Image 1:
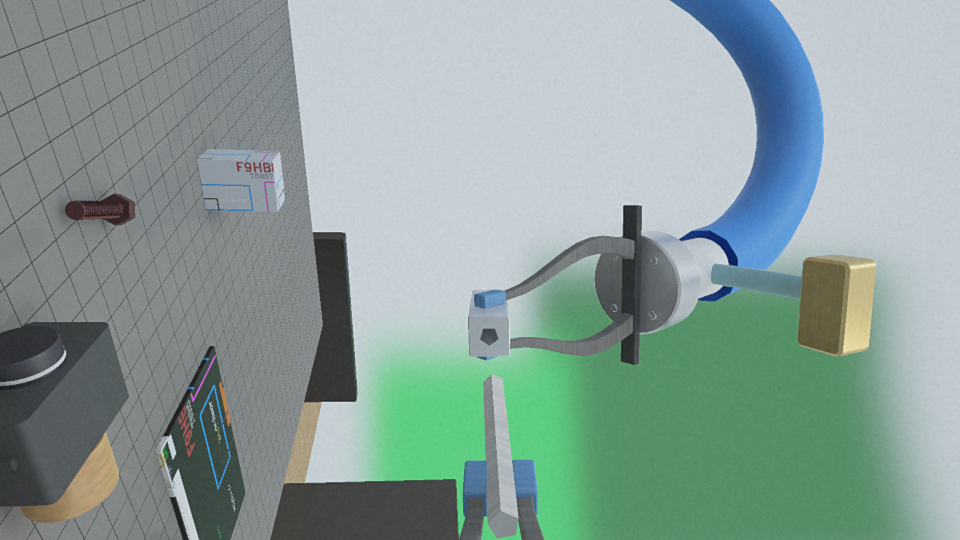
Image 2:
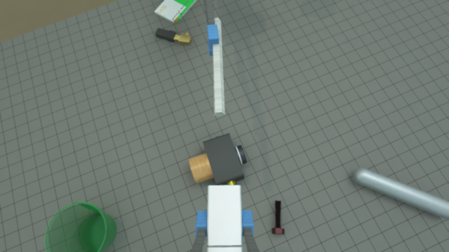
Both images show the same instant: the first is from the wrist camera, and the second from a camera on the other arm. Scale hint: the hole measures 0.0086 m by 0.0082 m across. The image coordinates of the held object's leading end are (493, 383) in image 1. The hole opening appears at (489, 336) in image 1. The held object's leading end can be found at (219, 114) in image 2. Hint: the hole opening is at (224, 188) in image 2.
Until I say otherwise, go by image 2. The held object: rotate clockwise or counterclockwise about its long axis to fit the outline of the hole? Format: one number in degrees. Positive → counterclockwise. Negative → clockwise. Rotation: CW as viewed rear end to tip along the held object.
27

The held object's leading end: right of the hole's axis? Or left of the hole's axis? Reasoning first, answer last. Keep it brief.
Tip at (219, 114), hole at (224, 188)
Gap along the axis ≈ 50.4 mm
Pushed straight in, it lands at (219, 188)
Its miss has a component of 5.1 px left
Scale that way ≈ 1.65 px/mm
Offset = 5.1 / 1.65 = 3.1 mm
Final answer: Left

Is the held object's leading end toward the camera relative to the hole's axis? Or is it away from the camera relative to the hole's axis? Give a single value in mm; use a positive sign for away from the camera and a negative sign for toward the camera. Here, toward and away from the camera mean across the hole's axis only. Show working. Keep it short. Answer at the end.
Image 2: tip at (219, 114), hole at (224, 188)
Image 1: tip at (493, 383), hole at (489, 336)
Let g be the gap along the axis, d the offset away from image 2's camera, and s the offset to the right in image 2
s ≈ -3.1 mm
In image 2 it looks 49.5 mm out along the axis: 0.97 g - 0.22 d = 49.5
In image 1 it looks 1.9 mm across the axis (right is positive): -1.0 d - 0.05 s = 1.9
Solving: g = 50.6 mm, d = -1.7 mm
Final answer: -1.7

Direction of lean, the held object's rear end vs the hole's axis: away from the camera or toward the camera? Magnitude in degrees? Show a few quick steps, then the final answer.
Tip at (219, 114)
50 mm back along its center line: (217, 55)
If it were straight, that would be at (219, 56)
The difference has a component of 1.1 px toward the camera
At about 0.88 px/mm, that's 1.1 / 0.88 = 1.2 mm
Its rear end leans asin(1.2 / 50) = 1° that way, so its tip points away from the camera
Final answer: Toward, 1 deg

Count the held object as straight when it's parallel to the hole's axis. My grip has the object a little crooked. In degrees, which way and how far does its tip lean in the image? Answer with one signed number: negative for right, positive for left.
-2°

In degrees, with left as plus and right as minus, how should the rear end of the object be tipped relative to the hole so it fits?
-2°
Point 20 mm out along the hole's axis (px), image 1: (488, 350)
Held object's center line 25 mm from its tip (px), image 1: (495, 413)
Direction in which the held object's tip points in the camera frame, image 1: [-0.02, -0.21, 0.98]
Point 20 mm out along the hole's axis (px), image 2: (224, 157)
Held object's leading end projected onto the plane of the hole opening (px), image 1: (493, 342)

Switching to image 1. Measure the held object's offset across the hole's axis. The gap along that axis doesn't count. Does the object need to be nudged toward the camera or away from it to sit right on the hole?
Toward it

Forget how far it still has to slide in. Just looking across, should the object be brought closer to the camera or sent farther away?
closer

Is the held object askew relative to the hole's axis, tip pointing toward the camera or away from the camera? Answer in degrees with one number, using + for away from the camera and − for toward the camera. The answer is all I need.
-2

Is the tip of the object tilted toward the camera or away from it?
toward
